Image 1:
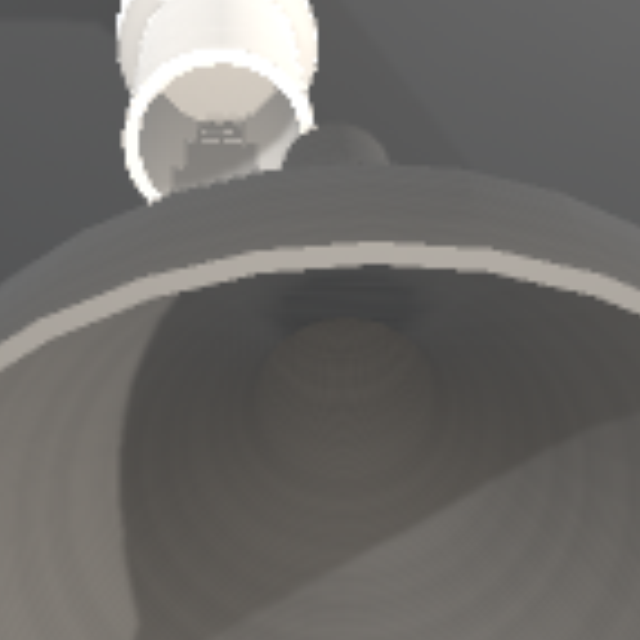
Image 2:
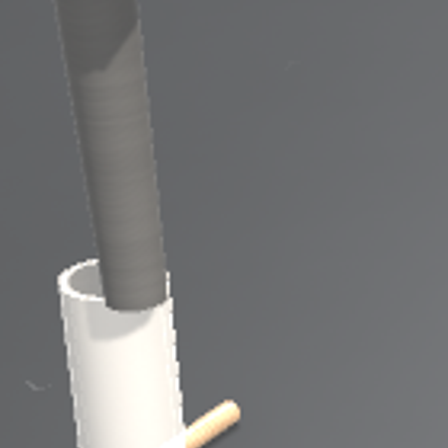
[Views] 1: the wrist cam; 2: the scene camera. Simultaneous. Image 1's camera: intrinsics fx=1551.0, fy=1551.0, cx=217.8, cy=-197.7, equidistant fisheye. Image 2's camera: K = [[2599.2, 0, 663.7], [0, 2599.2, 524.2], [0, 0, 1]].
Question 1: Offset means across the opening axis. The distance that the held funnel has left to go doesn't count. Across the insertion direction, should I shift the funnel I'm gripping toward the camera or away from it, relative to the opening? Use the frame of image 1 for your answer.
I should shift it toward the camera.

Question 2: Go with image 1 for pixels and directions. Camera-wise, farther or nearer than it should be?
Farther

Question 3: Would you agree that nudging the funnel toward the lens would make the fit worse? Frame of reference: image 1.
No

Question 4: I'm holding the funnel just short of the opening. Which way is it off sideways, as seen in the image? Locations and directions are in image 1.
Right.

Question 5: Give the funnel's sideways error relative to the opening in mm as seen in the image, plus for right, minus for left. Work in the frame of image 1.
+9.9 mm

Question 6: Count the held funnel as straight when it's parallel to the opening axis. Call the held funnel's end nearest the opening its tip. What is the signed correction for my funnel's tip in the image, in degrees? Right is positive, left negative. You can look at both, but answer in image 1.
-4°
